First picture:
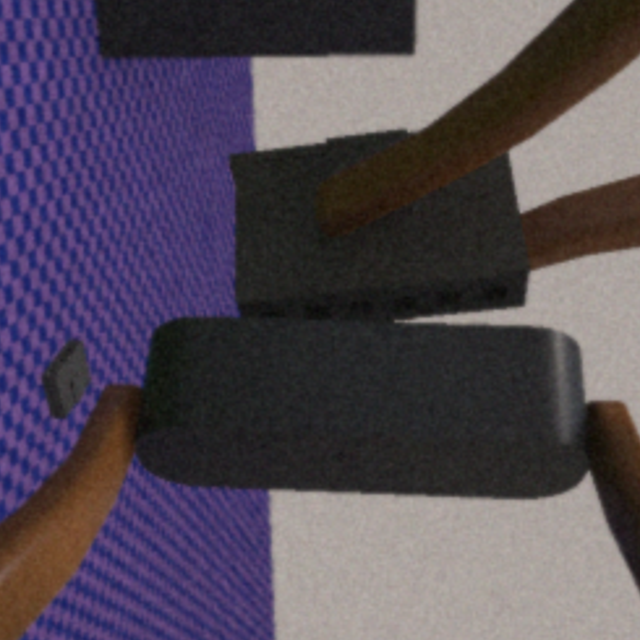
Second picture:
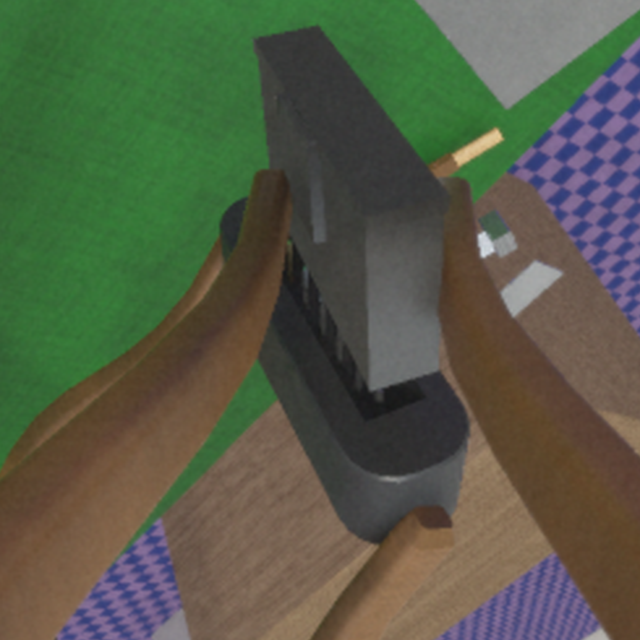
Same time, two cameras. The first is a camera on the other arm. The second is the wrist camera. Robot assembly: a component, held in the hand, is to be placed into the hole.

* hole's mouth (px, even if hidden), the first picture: (353, 356)
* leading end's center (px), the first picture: (382, 306)
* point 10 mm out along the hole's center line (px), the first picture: (355, 294)
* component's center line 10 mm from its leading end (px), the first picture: (377, 247)
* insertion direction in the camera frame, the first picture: [-0.05, 0.89, -0.45]
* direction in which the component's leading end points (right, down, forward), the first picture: [0.05, 0.89, -0.45]
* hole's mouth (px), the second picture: (330, 303)
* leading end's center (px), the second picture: (346, 278)
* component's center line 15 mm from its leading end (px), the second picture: (342, 186)
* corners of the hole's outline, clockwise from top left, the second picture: (250, 224), (303, 208), (427, 397), (365, 422)
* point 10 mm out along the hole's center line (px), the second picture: (330, 253)
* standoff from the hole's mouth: 8.6 mm
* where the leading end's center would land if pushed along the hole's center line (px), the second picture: (345, 320)
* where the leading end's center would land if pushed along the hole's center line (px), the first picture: (381, 360)

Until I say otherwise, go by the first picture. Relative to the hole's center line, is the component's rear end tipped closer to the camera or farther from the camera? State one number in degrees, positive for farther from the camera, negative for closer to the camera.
0

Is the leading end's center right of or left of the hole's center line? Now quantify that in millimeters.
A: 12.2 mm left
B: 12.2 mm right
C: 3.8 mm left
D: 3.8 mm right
D

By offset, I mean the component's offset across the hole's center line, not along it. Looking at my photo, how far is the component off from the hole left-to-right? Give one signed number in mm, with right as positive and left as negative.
+3.8 mm

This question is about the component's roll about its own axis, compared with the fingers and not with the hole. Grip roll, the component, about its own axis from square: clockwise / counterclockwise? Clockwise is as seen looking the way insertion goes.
counterclockwise

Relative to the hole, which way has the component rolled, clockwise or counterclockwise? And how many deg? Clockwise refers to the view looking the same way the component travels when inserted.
5° clockwise

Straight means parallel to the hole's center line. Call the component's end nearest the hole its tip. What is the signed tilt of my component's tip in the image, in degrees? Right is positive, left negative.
6°

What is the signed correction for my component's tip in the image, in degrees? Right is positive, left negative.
-6°
